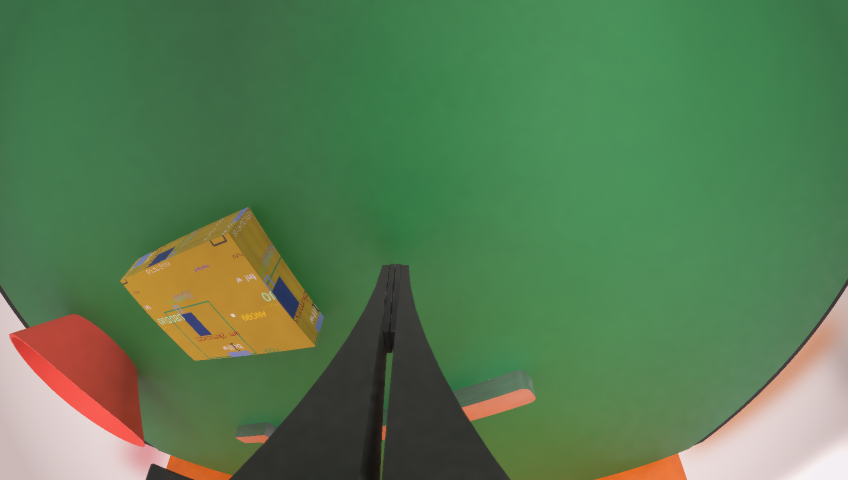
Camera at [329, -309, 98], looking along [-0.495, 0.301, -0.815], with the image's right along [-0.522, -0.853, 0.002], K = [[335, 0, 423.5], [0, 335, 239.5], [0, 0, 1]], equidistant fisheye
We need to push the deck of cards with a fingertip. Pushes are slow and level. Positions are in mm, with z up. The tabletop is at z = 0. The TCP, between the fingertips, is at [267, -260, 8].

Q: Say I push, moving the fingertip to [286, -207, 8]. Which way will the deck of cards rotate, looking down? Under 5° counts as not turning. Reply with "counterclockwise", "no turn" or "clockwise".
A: no turn
